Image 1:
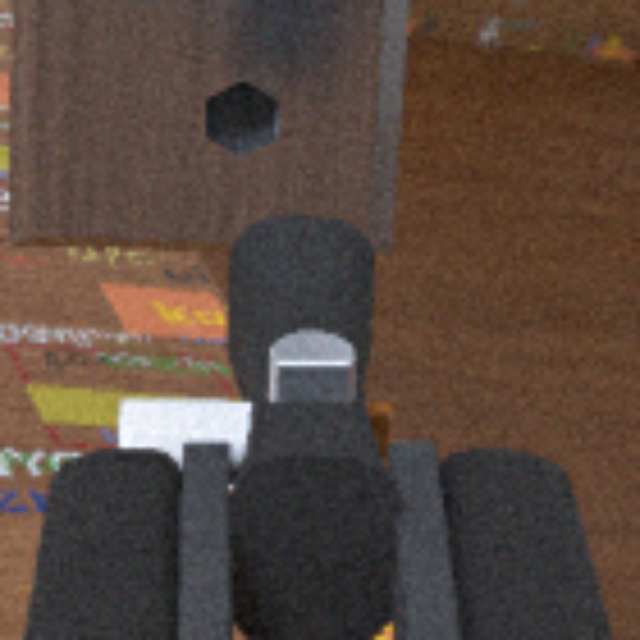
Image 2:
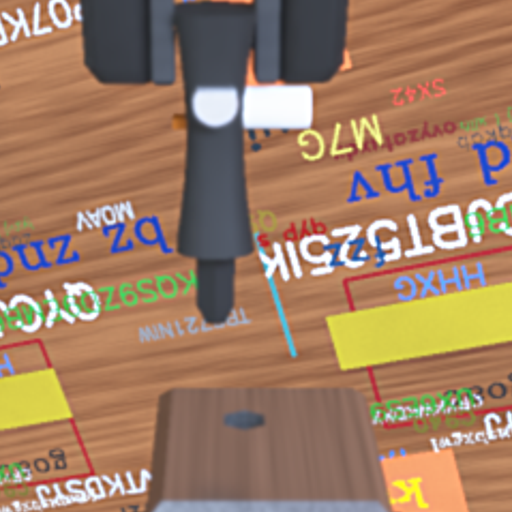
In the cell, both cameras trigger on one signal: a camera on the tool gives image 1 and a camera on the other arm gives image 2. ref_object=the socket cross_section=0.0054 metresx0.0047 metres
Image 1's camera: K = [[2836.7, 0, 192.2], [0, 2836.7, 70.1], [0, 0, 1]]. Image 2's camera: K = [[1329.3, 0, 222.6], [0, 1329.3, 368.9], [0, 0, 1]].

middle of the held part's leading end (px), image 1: [296, 229]
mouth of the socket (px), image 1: [242, 119]
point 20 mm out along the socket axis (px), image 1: [244, 272]
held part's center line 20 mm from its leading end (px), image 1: [305, 406]
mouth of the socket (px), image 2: [244, 419]
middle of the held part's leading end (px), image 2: [215, 320]
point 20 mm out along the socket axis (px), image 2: [245, 251]
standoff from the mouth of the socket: 11 mm
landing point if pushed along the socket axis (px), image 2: [215, 413]
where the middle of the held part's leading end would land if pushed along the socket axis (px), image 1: [292, 145]

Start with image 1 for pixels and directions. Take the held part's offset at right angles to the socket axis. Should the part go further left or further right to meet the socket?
left

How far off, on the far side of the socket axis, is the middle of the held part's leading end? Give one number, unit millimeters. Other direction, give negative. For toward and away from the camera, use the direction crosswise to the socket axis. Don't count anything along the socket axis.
2

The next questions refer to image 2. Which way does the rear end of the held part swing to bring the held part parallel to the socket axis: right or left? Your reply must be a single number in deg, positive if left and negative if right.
0
